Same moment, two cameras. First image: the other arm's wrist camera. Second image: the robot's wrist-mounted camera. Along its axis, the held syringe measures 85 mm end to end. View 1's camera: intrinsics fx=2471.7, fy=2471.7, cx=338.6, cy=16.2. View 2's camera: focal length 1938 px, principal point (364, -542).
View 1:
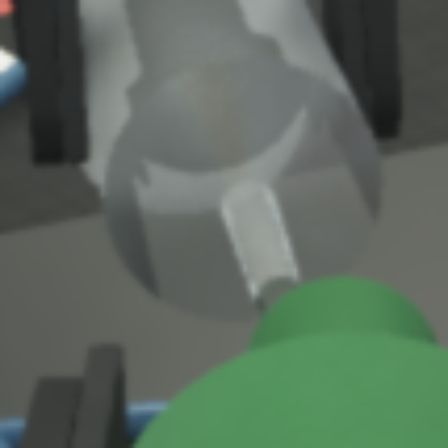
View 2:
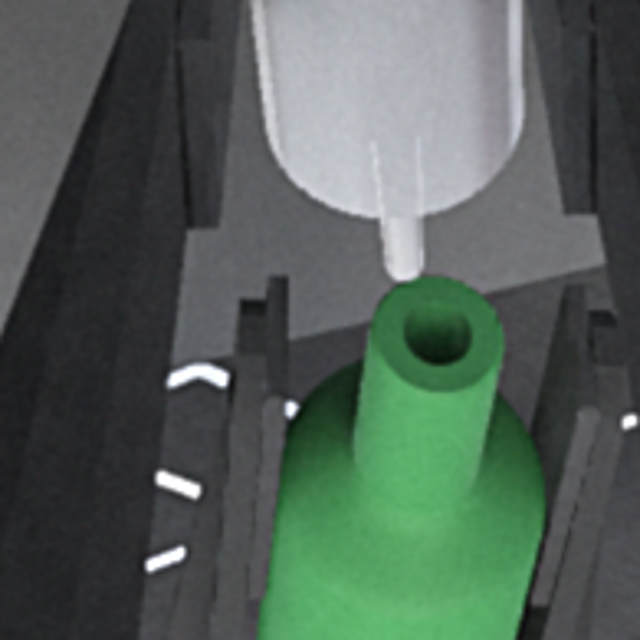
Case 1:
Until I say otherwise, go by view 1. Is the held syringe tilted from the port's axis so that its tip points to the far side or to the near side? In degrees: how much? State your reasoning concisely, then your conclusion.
Tip at (280, 299)
50 mm back along its center line: (201, 66)
If it were straight, that would be at (285, 55)
The difference has a component of 8.4 px to the far side
At about 11.61 px/mm, that's 8.4 / 11.61 = 0.7 mm
Its back end leans asin(0.7 / 50) = 1° that way, so its tip points to the near side
=> near side, 1°
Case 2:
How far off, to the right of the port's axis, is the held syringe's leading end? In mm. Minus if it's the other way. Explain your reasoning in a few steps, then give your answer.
Tip at (280, 299), port at (343, 364)
Gap along the axis ≈ 9.7 mm
Pushed straight in, it lands at (278, 364)
Its miss has a component of 64.4 px left
Scale that way ≈ 16.96 px/mm
Offset = 64.4 / 16.96 = 3.8 mm
=> -3.8
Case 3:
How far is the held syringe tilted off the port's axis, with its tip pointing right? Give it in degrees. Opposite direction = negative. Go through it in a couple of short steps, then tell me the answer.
Tip at (280, 299)
50 mm back along its center line: (201, 66)
If it were straight, that would be at (285, 55)
The difference has a component of 83.8 px left
At about 12.2 px/mm, that's 83.8 / 12.2 = 6.9 mm
Its back end leans asin(6.9 / 50) = 8° that way, so its tip points right
=> +8
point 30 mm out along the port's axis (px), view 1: (336, 183)
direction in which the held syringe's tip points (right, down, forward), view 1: [0.15, 0.27, -0.95]
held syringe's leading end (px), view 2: (404, 263)
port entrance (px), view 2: (437, 333)
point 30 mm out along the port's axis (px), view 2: (479, 104)
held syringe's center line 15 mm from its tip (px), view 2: (396, 146)
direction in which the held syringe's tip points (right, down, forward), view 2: [0.05, 0.84, 0.54]
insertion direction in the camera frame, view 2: [-0.09, 0.83, 0.55]
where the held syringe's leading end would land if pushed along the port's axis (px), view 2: (393, 333)
